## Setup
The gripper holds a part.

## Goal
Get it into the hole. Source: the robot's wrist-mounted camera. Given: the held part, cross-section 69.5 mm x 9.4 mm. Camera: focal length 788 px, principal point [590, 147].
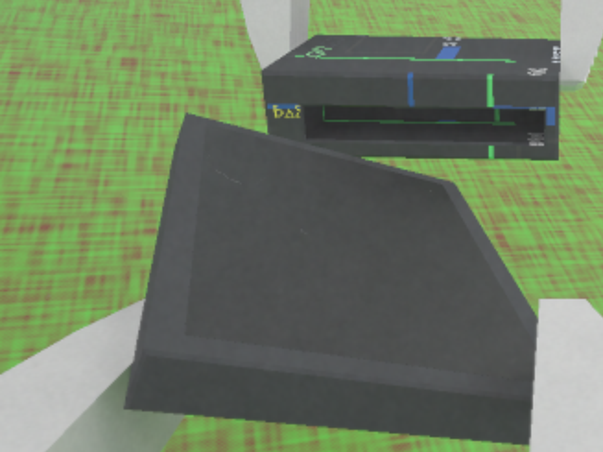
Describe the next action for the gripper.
Tilt the part's back end 20.8 deg to the left and 2.7 deg toward the top of the picture, pivoting on its leading end. Twist it 22.8 deg anticlockwise, as seen from its back end. Shift the part 21 mm to the right and 2 mm toward the top of the picture. Then slide it straight in.
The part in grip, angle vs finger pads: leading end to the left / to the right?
Left
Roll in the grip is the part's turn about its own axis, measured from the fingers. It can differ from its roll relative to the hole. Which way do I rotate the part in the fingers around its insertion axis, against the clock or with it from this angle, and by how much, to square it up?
Against the clock, 23.2°
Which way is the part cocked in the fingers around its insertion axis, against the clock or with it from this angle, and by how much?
With the clock, 23.2°
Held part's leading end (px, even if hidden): [324, 165]
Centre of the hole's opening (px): [424, 125]
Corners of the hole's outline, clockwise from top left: [302, 106], [544, 110], [544, 143], [305, 140]
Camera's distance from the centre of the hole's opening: 23.7 cm
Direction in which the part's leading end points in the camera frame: [-0.38, -0.35, 0.86]
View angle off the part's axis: 22.2 deg
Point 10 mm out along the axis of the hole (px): [418, 136]
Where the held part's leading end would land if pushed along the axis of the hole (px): [352, 132]
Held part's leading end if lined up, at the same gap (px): [406, 157]
